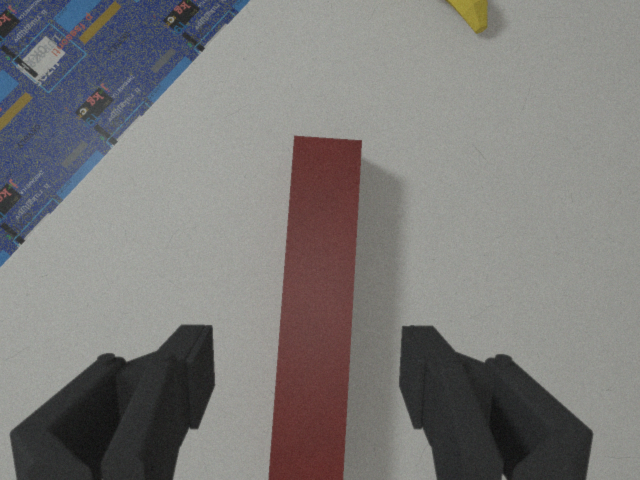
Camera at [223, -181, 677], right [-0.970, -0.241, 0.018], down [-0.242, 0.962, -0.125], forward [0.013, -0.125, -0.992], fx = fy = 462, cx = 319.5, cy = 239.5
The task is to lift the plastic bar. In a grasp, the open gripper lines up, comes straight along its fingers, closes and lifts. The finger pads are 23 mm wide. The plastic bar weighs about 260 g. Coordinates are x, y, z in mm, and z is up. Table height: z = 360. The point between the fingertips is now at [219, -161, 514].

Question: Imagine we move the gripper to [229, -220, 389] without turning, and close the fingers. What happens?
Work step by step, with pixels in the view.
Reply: Open fingertips: [265, 234] and [367, 235]
Their height above the table: 29 mm
Way in: clear.
The fingers overlap it by 6 mm from their tips.
Width at the pads: 44 mm
Once gripped, the pads press on it about 5° from head-on.
Weight: about 260 g
Center of mass: [316, 304]
The pads can hold that.
Answer: It's held firmly, and lifts cleanly.

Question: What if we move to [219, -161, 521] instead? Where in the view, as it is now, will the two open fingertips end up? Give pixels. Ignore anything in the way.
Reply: [209, 358] and [404, 358]

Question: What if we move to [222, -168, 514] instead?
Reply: [211, 332] and [396, 333]

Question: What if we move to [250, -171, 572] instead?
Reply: [35, 311] and [323, 312]
